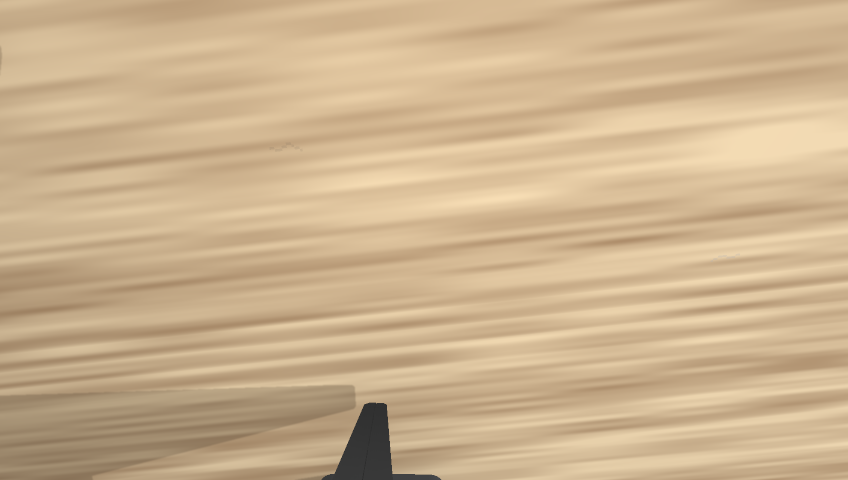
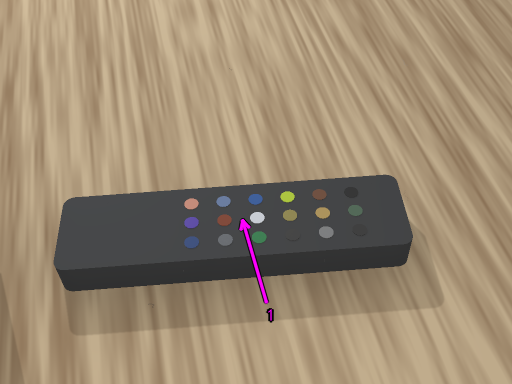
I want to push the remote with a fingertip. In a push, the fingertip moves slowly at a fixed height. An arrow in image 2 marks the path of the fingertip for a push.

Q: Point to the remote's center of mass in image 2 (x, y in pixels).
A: (233, 231)
